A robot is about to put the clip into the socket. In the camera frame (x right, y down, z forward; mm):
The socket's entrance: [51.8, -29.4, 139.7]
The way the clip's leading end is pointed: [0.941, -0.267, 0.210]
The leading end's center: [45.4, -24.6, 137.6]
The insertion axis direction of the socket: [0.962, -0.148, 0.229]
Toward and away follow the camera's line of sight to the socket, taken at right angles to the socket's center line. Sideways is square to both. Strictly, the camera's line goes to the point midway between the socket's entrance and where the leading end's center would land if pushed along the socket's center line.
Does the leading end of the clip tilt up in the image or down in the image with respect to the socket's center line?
Up

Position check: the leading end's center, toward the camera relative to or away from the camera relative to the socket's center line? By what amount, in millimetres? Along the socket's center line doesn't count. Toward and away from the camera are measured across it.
Toward, 1.1 mm

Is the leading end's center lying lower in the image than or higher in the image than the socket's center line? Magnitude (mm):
Lower, 3.7 mm
